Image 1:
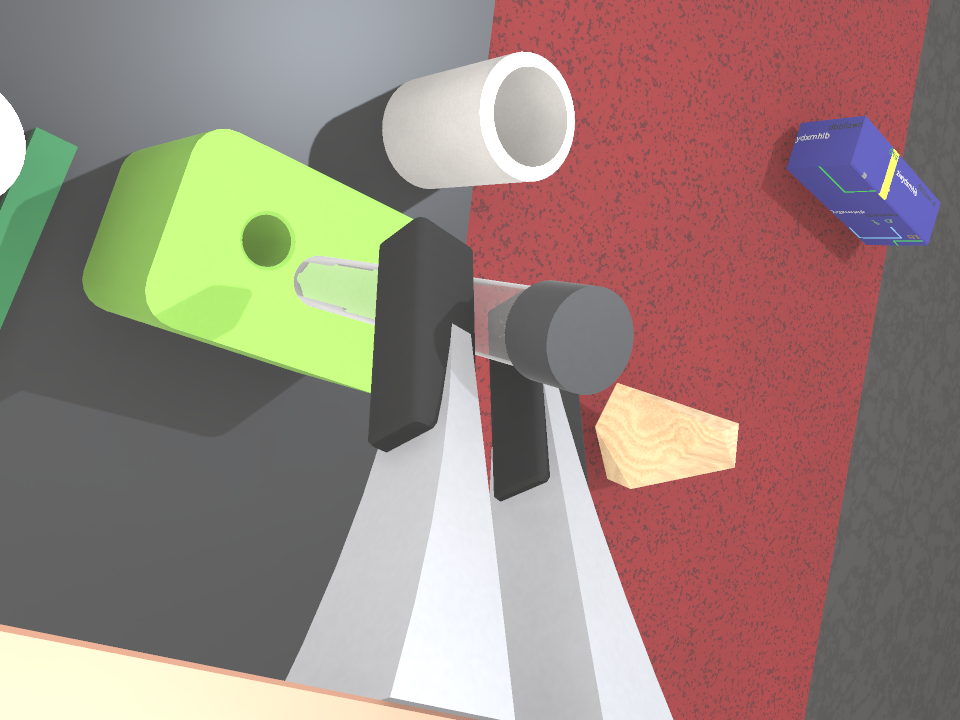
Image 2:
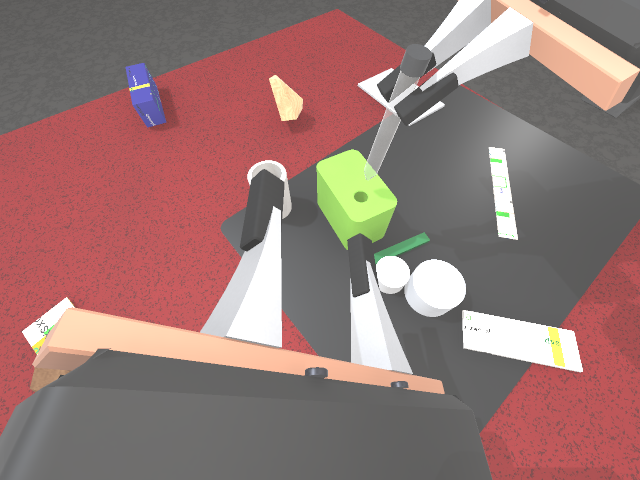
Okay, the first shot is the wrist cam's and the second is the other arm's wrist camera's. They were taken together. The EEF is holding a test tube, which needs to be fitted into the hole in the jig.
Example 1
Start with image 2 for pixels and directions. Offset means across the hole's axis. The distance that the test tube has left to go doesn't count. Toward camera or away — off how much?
7.0 mm away from the camera.

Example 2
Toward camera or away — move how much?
7.0 mm toward the camera.

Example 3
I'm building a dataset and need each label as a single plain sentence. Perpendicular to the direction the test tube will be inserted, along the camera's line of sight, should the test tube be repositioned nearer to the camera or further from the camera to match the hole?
It should be repositioned nearer to the camera.

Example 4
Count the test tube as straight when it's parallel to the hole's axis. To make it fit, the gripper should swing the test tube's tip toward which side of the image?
Right

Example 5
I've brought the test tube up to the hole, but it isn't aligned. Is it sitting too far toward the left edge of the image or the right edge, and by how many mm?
The right edge, 1.9 mm

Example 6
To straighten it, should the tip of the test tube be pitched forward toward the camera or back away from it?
The tip should be pitched forward toward the camera.

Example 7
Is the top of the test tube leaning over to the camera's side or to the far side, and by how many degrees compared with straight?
To the camera's side, 2 degrees.

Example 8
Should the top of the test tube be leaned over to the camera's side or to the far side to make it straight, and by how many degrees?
To the far side, 2 degrees.
